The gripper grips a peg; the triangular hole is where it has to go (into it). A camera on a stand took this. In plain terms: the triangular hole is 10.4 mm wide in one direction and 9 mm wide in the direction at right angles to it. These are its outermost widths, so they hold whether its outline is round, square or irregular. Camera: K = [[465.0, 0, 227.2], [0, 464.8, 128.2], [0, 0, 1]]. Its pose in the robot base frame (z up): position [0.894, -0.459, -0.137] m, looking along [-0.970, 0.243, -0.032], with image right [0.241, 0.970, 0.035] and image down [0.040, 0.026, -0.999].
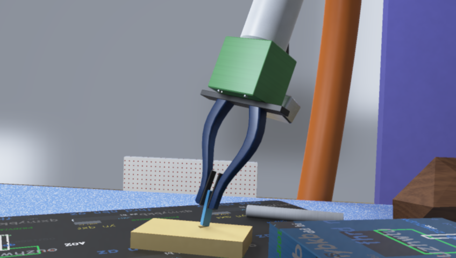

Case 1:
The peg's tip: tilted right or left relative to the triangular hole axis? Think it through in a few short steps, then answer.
Tip at (203, 225)
30 mm back along its center line: (210, 195)
If it were straight, that would be at (204, 195)
The difference has a component of 5.6 px right
At about 1.03 px/mm, that's 5.6 / 1.03 = 5.4 mm
Its back end leans asin(5.4 / 30) = 10° that way, so its tip points left
So: left
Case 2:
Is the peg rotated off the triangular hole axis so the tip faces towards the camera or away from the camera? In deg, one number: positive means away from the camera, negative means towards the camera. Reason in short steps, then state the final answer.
If it were straight, the peg would be seen about 76° from end-on
It's seen about 86° from end-on
Its back end leans 86 - 76 = 10° away from the camera, so its tip points towards the camera
So: -10
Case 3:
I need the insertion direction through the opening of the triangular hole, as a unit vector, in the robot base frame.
[0.00, 0.00, -1.00]
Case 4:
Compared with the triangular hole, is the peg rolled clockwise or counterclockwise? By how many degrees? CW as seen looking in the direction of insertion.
Hard to tell from this view: probably between 8 degrees clockwise and 39 degrees counterclockwise. A closer look or another angle would help.
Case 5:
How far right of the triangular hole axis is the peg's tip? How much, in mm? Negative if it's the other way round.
1.7
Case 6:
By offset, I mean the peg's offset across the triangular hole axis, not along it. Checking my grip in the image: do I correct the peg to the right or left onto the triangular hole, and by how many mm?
Left, 1.7 mm
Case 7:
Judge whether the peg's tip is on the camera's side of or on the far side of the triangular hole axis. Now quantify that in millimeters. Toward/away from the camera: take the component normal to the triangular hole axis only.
Can't tell exactly from this view: probably between 13.0 mm to the camera's side and 4.0 mm to the far side. I'd look again from closer, or from another side.
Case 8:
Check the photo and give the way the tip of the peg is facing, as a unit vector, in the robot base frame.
[0.13, -0.21, -0.97]
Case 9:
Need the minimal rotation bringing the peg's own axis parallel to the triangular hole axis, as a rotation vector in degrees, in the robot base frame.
[12, 7, 0]
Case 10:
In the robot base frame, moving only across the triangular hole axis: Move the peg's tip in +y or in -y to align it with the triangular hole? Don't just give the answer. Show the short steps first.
Move right ≈ -1.7 mm, along [0.20, 0.98, 0.00]
Move away from the camera ≈ 0.4 mm, along [-0.98, 0.20, 0.00]
y: -1.7 × 0.98 + 0.4 × 0.2 = -1.6 mm
So: -y
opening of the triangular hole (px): (201, 226)
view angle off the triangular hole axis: 76 degrees
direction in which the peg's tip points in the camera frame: [-0.21, 0.97, -0.14]
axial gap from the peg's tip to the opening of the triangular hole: 1.0 mm
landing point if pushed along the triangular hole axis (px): (203, 226)
